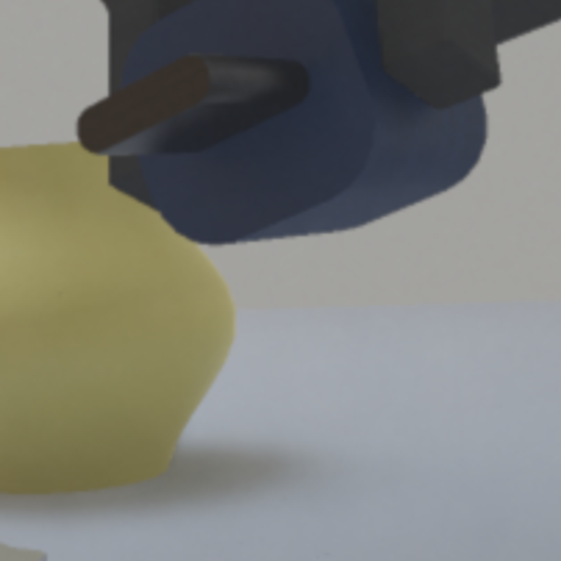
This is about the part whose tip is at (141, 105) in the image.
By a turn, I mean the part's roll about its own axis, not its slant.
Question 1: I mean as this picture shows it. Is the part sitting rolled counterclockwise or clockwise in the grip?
counterclockwise
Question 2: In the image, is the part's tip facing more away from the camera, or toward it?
toward
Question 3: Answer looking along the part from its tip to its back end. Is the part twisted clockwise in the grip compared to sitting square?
no
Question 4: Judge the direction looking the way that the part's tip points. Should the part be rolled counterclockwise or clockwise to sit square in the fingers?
counterclockwise
